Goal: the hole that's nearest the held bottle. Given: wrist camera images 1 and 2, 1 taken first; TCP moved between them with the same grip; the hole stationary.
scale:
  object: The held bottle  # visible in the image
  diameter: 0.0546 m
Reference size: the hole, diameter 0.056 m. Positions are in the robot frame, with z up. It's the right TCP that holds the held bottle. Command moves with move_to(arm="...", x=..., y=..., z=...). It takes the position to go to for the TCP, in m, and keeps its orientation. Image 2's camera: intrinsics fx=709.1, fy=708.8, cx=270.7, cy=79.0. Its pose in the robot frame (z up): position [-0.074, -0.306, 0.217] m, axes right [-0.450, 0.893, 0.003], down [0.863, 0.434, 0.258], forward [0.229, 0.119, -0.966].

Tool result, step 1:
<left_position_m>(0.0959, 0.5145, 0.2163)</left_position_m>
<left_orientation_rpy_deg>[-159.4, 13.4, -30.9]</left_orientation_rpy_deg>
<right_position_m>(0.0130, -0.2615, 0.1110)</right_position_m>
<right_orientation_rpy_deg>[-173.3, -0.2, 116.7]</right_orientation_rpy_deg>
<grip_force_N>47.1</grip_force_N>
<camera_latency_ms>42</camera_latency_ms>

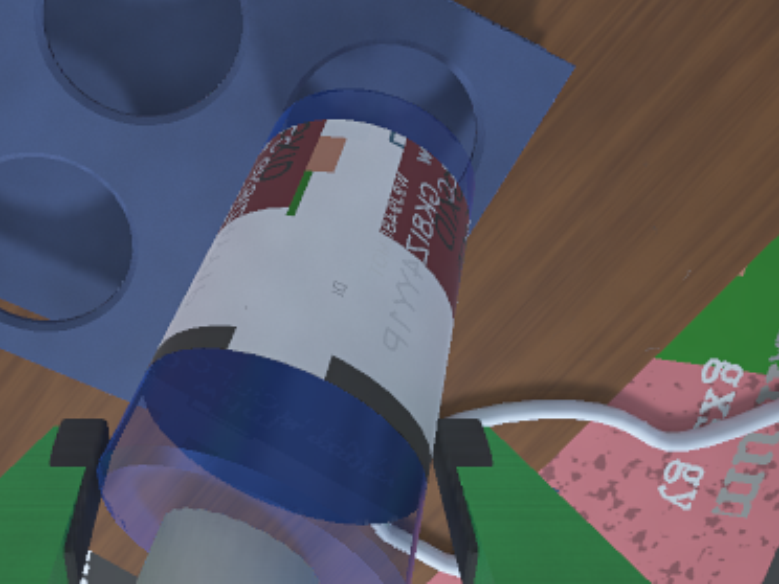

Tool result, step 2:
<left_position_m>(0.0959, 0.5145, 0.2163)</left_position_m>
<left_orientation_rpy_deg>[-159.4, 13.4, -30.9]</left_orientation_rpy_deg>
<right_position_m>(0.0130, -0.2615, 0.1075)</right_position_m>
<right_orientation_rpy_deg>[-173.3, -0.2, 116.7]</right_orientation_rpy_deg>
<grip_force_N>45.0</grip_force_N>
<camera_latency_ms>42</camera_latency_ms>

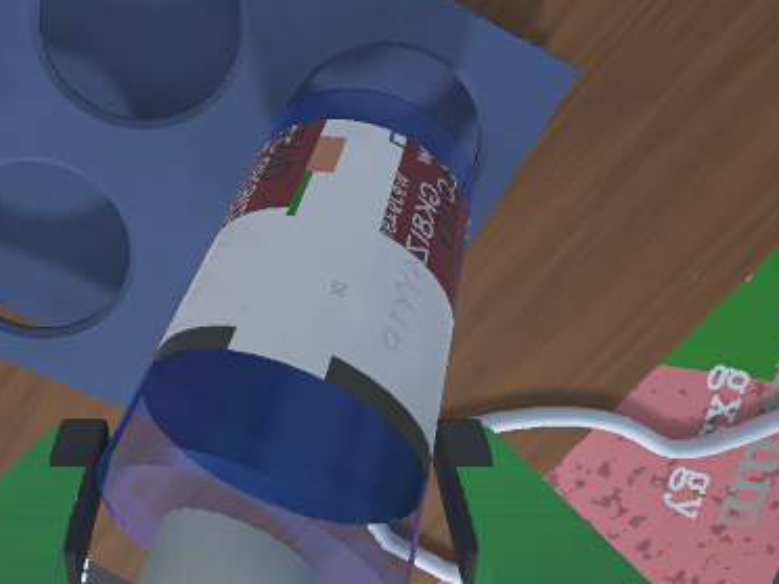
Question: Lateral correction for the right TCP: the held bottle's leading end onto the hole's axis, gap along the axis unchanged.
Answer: move_to(arm="right", x=0.0094, y=-0.2560, z=0.1075)
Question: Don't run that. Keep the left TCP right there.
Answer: move_to(arm="left", x=0.0959, y=0.5145, z=0.2163)
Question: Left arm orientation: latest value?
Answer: [-159.4, 13.4, -30.9]
